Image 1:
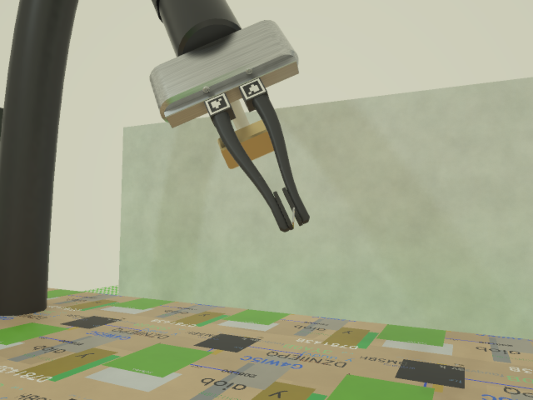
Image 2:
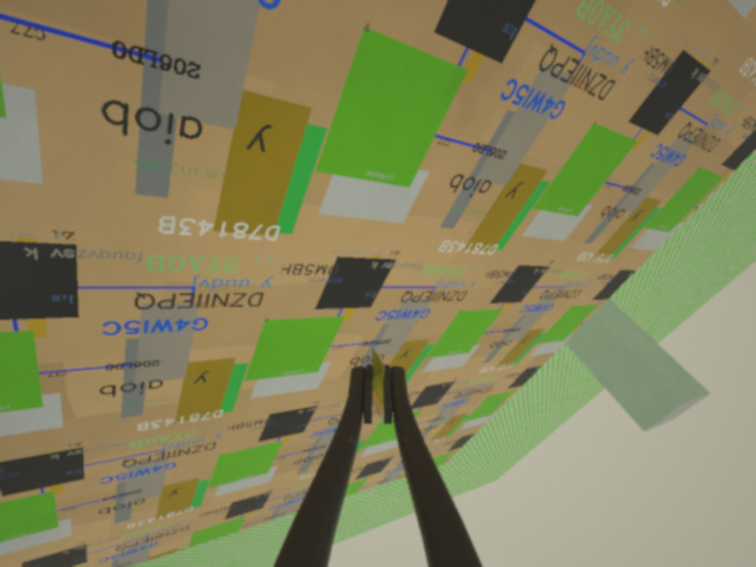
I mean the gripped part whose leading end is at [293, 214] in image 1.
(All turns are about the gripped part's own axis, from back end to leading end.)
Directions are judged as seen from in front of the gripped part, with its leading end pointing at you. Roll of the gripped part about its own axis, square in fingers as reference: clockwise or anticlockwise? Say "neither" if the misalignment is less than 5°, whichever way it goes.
clockwise
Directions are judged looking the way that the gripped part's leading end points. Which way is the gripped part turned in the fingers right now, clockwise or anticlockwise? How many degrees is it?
27° anticlockwise
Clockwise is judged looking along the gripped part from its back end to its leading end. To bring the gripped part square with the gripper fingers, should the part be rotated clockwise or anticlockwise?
clockwise
